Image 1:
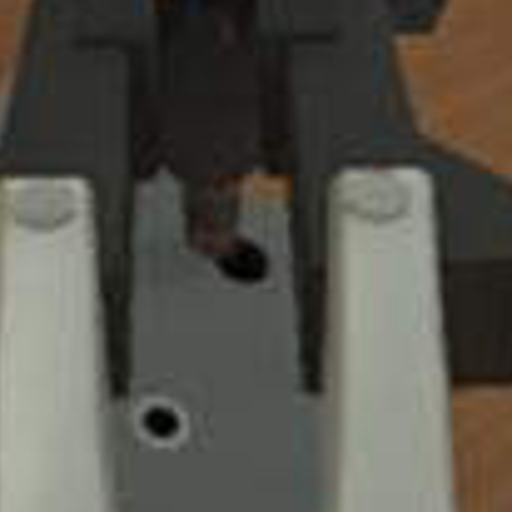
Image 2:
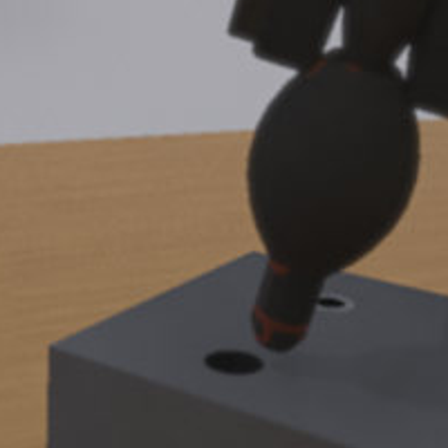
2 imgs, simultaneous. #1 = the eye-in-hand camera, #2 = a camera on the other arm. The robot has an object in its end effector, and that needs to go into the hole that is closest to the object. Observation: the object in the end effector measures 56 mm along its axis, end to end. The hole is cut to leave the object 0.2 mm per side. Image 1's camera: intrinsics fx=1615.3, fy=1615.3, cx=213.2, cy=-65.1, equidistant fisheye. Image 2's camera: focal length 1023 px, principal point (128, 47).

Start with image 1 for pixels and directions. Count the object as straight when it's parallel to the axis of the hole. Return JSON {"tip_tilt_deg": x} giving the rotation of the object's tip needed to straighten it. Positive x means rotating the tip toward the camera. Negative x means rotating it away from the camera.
{"tip_tilt_deg": -5}
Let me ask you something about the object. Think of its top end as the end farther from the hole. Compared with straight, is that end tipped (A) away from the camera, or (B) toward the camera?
A
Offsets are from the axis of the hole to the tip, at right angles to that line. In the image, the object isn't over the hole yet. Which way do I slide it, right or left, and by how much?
Right, 4 mm
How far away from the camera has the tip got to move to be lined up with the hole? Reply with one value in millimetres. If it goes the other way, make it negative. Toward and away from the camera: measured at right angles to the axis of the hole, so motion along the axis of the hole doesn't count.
2
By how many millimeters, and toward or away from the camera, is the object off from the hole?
2 mm toward the camera.
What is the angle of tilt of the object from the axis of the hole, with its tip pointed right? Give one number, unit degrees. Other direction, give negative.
17
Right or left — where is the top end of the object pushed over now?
It is pushed over to the left.
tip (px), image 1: (212, 244)
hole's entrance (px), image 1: (242, 260)
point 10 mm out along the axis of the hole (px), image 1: (266, 205)
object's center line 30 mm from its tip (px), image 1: (206, 14)
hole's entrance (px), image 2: (233, 362)
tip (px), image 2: (273, 339)
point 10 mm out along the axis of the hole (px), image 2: (237, 272)
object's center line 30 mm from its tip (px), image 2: (357, 86)
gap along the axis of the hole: 3 mm
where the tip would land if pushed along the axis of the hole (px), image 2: (272, 364)
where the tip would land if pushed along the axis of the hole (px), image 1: (206, 259)
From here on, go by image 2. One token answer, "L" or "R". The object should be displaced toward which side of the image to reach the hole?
L
